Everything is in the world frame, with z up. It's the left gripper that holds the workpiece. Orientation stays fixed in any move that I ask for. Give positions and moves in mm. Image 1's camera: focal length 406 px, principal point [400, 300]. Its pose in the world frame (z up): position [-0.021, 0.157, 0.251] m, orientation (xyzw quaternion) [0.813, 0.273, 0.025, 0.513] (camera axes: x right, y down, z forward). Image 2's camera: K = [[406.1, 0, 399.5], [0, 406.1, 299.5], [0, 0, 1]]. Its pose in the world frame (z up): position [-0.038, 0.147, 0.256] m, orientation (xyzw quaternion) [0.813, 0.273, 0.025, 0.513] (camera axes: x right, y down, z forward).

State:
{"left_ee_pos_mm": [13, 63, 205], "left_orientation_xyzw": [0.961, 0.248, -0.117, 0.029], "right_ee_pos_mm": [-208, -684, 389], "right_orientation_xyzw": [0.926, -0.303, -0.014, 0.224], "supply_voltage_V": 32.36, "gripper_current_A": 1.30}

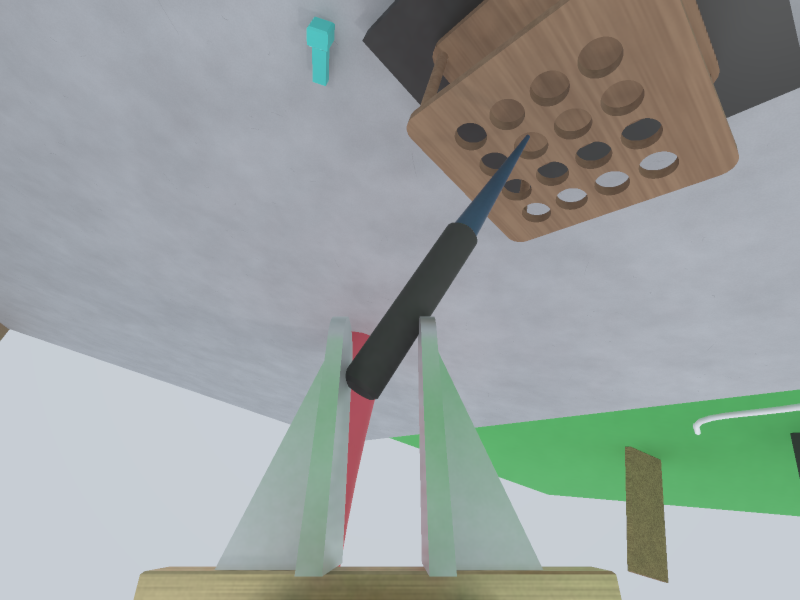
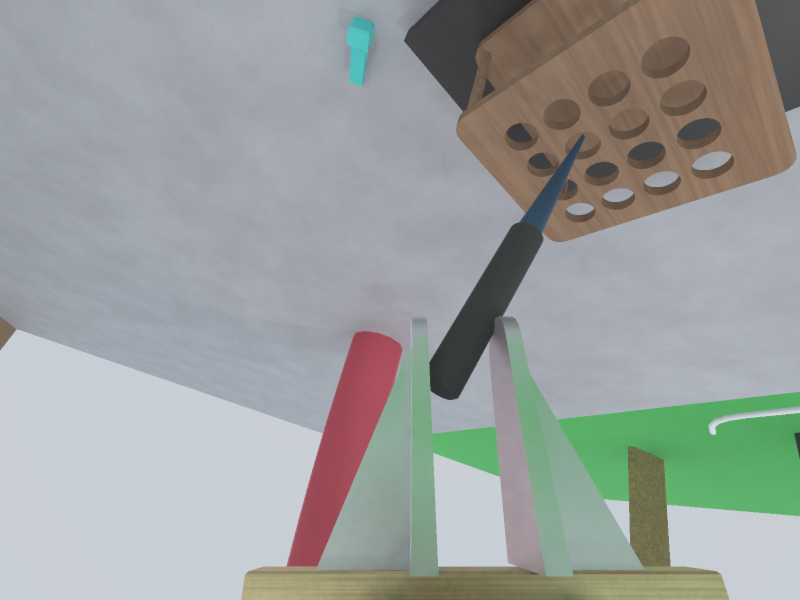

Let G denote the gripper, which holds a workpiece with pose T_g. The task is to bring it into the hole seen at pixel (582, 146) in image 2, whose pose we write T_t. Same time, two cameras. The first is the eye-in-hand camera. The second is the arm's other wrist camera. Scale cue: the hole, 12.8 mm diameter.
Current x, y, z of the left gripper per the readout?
[13, 63, 205]
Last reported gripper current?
1.30 A
